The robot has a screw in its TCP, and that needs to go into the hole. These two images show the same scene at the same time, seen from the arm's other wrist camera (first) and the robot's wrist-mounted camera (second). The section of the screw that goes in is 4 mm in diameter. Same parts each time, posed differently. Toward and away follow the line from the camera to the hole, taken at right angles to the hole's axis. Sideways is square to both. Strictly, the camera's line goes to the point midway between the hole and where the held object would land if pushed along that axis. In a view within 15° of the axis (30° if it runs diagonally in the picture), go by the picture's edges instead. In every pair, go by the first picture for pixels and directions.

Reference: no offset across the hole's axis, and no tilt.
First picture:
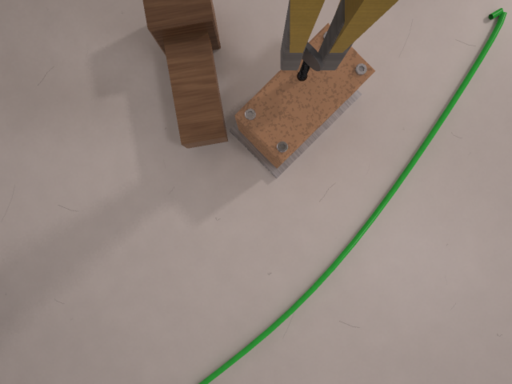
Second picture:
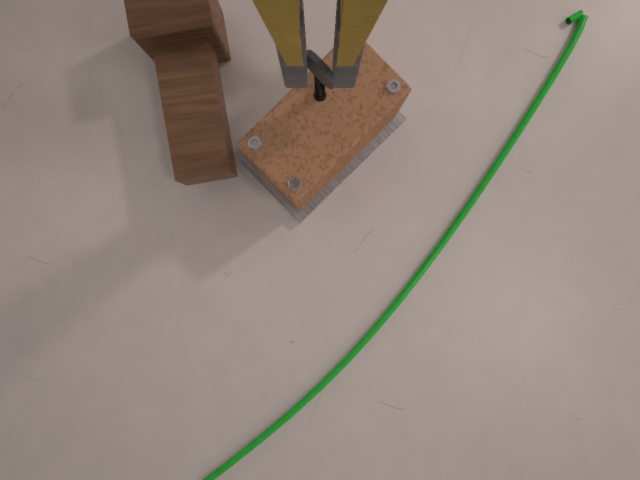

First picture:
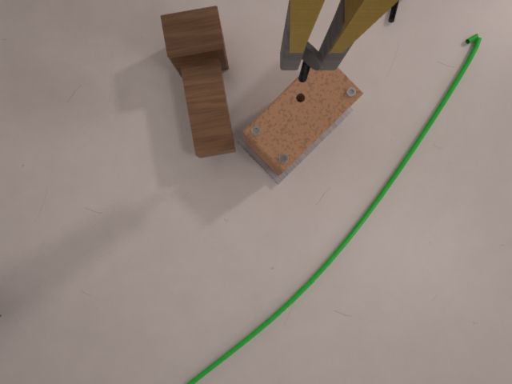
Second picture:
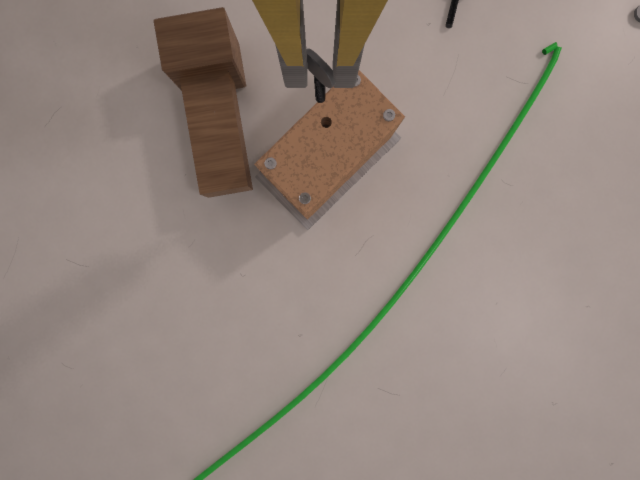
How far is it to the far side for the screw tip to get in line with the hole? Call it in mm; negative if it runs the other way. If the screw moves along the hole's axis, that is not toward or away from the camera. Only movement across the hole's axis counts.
-0.3
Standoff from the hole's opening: 25.6 mm

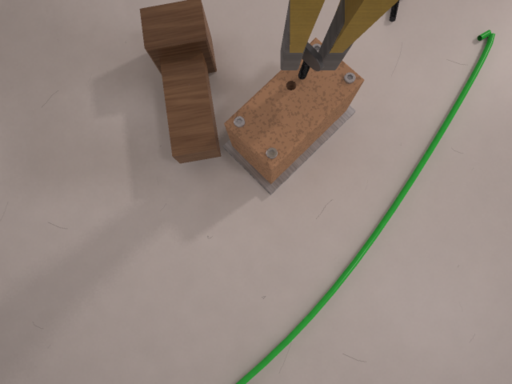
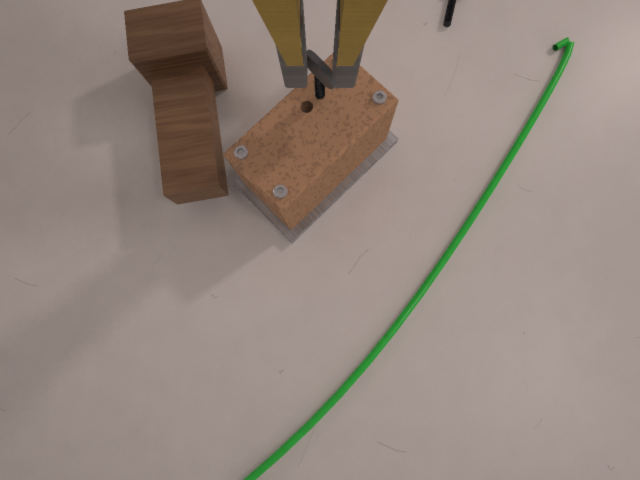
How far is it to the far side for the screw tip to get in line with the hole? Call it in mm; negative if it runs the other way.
-4.6
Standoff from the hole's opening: 2.1 mm

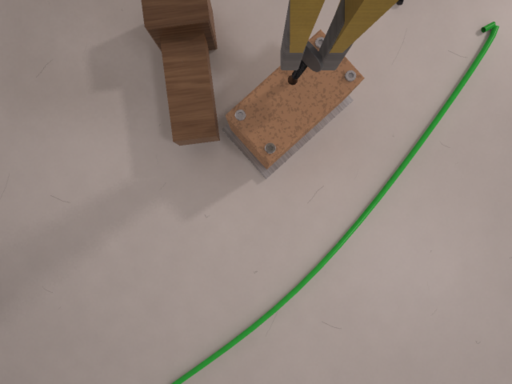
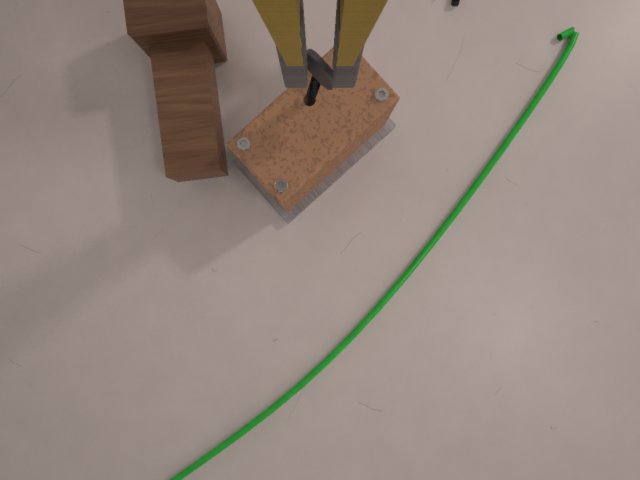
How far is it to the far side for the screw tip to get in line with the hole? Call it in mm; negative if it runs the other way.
-0.9
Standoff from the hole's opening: 3.9 mm

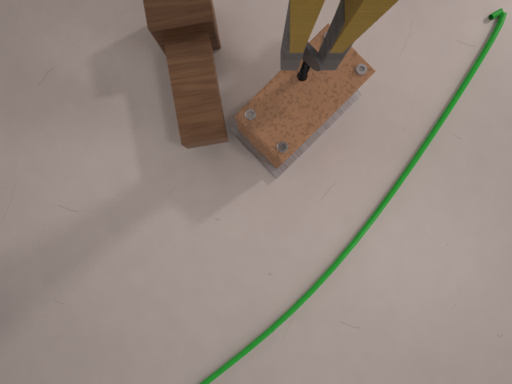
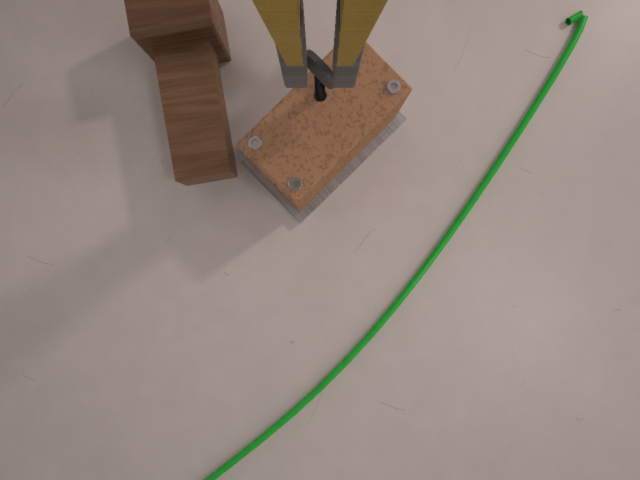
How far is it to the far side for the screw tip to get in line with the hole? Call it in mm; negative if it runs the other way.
0.0
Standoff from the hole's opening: 0.2 mm
